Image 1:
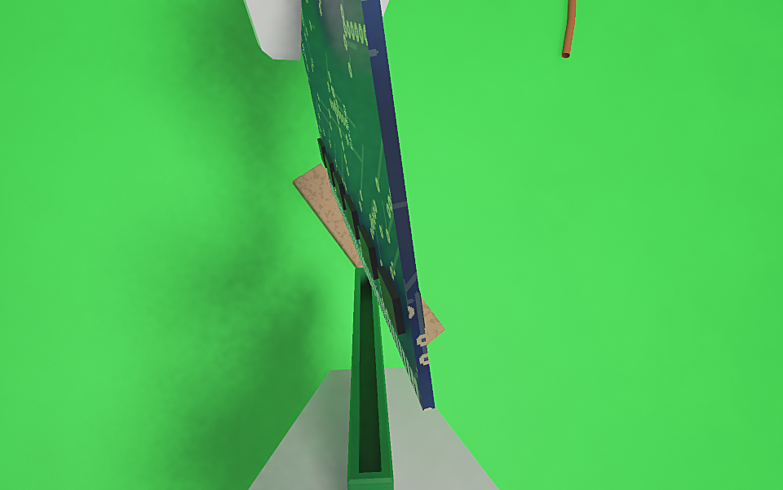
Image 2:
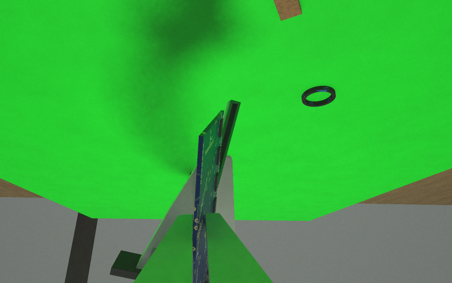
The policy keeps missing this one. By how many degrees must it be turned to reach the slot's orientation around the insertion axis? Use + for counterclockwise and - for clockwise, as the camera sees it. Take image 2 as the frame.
-10°

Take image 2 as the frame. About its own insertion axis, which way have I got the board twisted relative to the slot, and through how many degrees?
Counterclockwise, through 10 degrees.

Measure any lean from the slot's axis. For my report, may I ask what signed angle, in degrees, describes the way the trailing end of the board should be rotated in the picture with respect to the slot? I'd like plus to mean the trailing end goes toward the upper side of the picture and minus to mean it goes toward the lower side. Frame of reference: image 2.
+9°

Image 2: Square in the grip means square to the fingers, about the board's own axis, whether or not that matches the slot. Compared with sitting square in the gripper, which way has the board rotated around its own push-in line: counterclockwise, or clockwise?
It has rotated clockwise, by 5 degrees.

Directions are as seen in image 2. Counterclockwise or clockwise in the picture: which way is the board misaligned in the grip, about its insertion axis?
clockwise

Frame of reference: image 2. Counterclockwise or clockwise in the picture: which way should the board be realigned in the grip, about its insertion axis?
counterclockwise

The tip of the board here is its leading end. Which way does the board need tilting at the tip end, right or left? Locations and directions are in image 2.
Left

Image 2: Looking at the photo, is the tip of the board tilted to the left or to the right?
To the right.

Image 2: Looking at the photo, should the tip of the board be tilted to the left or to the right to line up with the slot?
To the left.

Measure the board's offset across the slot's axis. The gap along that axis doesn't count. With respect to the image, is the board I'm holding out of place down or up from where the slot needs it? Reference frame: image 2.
down

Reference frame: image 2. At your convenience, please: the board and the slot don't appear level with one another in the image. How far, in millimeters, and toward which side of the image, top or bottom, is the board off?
Toward the bottom, 4.3 mm

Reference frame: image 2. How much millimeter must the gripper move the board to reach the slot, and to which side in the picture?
1.3 mm to the right

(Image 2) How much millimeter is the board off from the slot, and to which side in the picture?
1.3 mm to the left

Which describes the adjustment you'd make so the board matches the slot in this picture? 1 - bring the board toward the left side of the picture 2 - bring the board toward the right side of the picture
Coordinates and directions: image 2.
2
